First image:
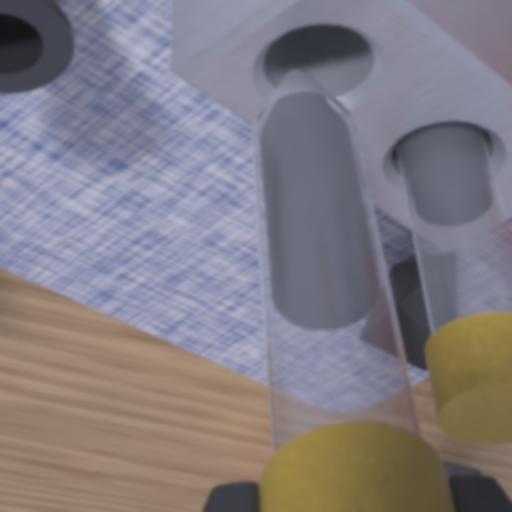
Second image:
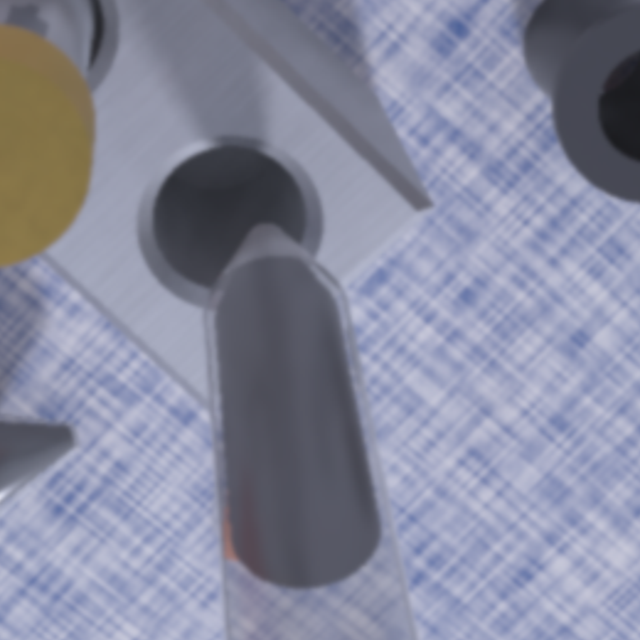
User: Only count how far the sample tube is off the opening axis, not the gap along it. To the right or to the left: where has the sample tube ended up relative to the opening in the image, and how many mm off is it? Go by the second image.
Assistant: To the right, 4.2 mm

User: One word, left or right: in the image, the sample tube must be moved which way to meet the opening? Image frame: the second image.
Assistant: left

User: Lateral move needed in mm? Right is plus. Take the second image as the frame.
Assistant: -4.2 mm

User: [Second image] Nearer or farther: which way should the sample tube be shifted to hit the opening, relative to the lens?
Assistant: Nearer

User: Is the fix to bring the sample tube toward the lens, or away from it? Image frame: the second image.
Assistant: Toward the lens, 1.5 mm.

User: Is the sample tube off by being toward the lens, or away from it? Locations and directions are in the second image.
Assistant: Away from the lens, 1.5 mm.

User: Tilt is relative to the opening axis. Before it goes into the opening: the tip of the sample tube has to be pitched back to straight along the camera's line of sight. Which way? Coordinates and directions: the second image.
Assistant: Away from the lens

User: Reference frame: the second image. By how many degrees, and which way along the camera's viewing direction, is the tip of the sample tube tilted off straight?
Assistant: 13° toward the camera

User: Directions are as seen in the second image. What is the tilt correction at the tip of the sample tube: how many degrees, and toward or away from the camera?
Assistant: 13° away from the camera
